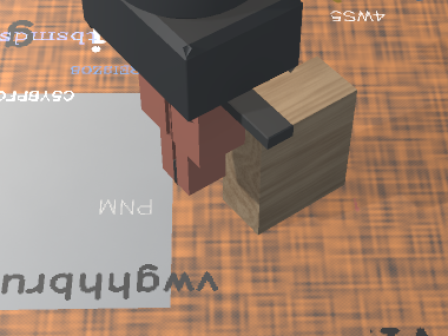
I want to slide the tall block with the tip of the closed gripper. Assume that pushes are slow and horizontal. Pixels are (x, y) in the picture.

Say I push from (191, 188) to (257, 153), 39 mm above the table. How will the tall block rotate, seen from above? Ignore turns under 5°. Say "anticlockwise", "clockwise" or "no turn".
no turn
